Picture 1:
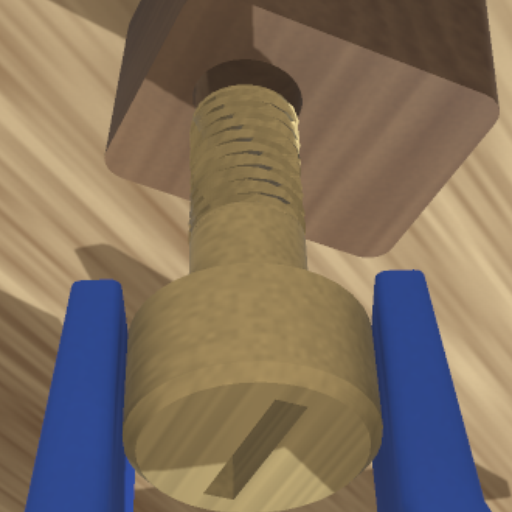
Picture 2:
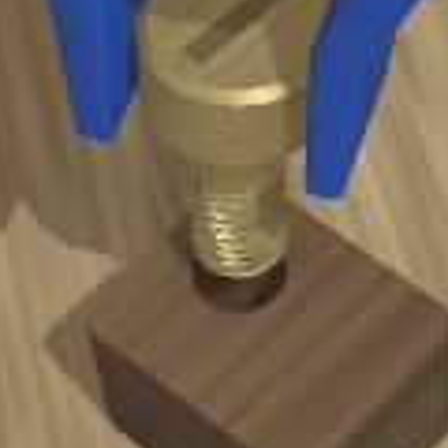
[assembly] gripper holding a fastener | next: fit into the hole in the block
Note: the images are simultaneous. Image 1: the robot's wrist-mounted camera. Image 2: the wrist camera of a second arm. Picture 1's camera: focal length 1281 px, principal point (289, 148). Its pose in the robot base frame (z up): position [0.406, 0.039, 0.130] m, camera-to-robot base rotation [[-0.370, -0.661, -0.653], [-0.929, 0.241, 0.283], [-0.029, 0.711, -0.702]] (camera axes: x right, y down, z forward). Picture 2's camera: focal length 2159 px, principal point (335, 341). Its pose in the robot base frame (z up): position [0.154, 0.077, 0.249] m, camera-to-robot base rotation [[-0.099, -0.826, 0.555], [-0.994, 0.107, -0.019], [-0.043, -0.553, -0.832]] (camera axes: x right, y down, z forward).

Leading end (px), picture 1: (244, 122)
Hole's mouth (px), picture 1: (247, 100)
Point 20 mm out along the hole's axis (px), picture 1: (237, 234)
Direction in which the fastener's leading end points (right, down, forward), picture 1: [-0.05, -0.70, 0.72]
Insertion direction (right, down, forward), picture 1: [0.03, -0.71, 0.70]
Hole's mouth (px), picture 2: (239, 273)
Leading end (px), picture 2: (238, 242)
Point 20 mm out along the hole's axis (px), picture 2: (226, 177)
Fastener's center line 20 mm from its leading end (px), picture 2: (238, 143)
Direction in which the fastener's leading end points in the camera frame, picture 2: [-0.03, 0.55, 0.83]
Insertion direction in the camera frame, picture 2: [0.04, 0.55, 0.83]
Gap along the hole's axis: 5 mm
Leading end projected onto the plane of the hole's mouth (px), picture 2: (241, 264)
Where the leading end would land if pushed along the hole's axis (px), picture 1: (246, 92)

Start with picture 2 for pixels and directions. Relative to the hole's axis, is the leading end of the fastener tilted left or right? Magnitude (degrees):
4° left

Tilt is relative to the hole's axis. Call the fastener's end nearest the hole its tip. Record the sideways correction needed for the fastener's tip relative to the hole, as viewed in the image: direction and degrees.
Right, 4°

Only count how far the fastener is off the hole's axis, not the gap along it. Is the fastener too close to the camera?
No.

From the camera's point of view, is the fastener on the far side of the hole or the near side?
The far side

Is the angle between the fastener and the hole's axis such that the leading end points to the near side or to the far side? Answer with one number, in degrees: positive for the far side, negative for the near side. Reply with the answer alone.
1

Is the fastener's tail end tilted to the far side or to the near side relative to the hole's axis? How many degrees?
1° to the near side

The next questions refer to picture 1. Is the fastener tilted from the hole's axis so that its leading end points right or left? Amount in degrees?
4° left
